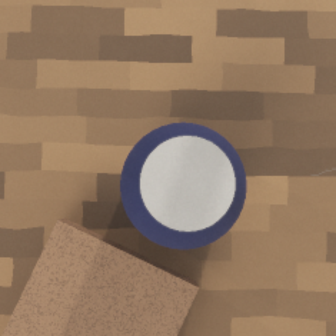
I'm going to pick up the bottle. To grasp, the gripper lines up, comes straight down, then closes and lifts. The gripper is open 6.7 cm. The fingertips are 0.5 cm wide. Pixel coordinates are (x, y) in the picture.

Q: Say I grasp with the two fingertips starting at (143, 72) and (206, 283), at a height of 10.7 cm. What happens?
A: It's held firmly, and lifts cleanly.
